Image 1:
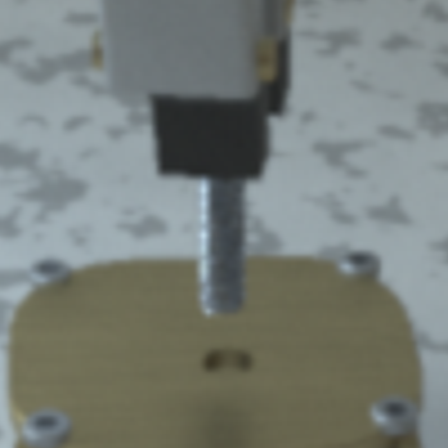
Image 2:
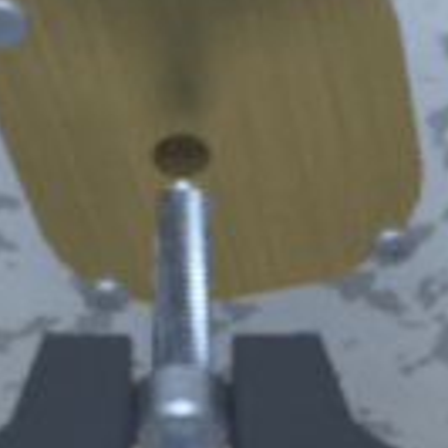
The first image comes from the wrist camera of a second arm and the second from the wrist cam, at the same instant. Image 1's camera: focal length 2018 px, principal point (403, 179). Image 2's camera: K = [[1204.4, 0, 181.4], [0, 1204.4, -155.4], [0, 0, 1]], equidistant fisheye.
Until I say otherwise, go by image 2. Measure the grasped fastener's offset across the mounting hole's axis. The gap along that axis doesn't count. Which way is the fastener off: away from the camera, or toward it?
toward
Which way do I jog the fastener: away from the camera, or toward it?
away
